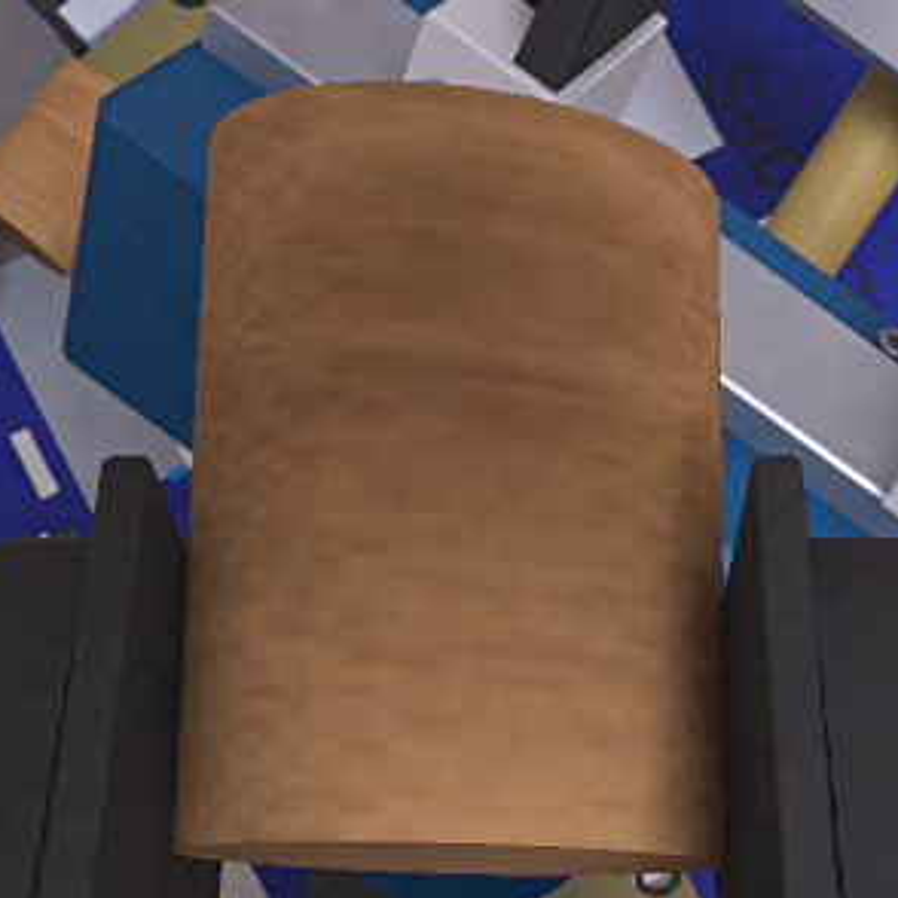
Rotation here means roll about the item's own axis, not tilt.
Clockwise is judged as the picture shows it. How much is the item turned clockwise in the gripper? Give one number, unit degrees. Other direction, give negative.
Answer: +19
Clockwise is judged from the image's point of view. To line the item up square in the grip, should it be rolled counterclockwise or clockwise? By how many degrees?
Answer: Counterclockwise, 19°
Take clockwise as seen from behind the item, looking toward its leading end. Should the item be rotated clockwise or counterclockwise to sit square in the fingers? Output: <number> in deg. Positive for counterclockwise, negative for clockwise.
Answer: +19
